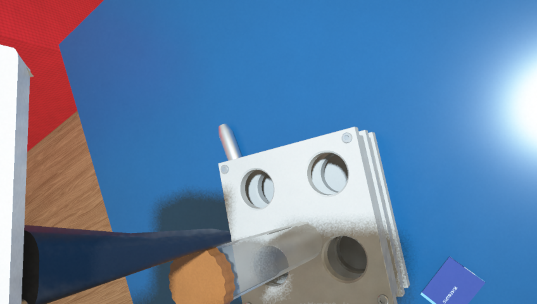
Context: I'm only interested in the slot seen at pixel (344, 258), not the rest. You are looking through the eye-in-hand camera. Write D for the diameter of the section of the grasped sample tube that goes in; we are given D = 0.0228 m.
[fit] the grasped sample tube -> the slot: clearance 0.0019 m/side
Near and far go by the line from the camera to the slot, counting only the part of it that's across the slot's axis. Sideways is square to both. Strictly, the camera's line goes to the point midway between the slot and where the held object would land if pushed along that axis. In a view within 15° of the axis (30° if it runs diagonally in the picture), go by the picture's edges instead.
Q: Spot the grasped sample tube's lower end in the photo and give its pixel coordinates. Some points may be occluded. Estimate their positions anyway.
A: [304, 240]

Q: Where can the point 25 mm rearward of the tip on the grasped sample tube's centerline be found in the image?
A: [285, 248]

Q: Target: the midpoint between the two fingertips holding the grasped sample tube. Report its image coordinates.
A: [220, 274]

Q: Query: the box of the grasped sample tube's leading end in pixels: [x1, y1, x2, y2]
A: [289, 223, 320, 257]

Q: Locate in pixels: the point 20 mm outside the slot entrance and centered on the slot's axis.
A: [332, 266]

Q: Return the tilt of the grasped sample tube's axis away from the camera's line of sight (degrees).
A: 27.5

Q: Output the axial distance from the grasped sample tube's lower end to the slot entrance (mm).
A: 11.8

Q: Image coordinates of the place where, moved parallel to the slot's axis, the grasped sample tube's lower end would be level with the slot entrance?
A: [312, 237]

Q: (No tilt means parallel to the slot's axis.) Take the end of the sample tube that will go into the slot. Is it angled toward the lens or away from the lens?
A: Toward the lens

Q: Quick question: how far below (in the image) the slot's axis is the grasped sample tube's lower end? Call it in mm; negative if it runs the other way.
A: -19.8

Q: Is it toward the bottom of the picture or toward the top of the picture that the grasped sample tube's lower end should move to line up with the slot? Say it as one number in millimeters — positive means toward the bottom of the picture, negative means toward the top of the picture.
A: 19.8

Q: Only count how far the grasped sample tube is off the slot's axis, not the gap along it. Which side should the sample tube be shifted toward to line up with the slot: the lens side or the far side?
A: the lens side

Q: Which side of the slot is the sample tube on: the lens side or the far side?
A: the far side

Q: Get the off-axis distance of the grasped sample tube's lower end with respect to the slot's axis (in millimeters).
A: 23.0
